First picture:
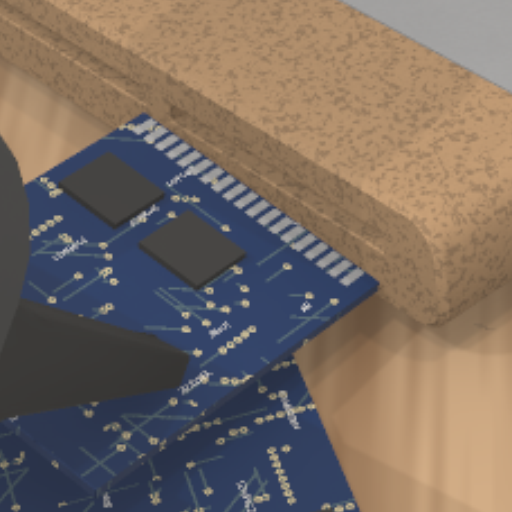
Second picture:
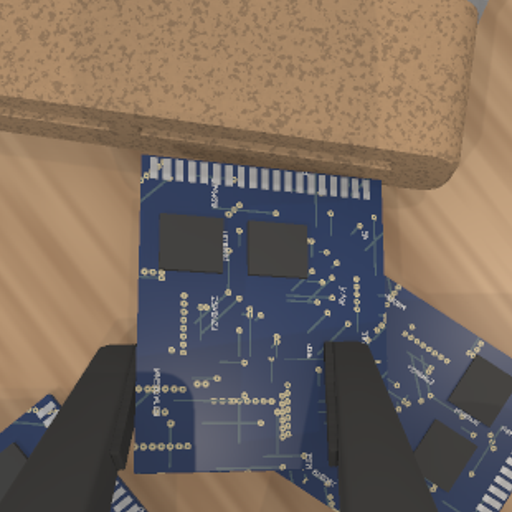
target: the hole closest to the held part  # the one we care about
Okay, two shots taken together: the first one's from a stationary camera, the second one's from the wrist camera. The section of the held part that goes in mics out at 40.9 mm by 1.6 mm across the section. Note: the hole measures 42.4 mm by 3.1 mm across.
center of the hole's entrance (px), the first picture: (270, 174)
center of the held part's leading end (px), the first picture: (259, 199)
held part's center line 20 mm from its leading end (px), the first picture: (151, 271)
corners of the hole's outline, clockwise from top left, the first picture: (167, 102), (380, 232), (382, 252), (170, 120)
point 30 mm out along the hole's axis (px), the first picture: (84, 286)
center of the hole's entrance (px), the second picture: (265, 148)
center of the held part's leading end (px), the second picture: (266, 169)
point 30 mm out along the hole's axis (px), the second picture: (239, 326)
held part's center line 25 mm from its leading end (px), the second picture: (267, 313)
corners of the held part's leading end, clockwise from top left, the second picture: (142, 153), (380, 179), (377, 182), (142, 158)
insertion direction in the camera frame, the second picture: [0.14, -0.99, 0.05]
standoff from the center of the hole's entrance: 2.7 mm
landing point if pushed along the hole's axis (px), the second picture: (268, 153)
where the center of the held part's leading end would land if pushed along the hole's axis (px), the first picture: (275, 189)

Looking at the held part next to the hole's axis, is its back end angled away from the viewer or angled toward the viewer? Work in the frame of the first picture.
toward

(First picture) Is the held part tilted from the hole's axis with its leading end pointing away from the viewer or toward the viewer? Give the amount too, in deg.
10° away

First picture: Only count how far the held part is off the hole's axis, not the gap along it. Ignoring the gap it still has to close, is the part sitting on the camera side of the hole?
No

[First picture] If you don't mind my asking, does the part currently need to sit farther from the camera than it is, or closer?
closer

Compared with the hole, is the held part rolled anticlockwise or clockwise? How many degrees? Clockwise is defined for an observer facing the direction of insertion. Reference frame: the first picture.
15° clockwise

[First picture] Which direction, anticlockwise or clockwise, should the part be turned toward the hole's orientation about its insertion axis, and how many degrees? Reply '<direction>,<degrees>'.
anticlockwise,15

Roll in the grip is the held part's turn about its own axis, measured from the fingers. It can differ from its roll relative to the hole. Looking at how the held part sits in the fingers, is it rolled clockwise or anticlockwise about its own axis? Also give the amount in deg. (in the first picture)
14° clockwise

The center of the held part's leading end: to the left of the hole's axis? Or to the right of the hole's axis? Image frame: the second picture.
right
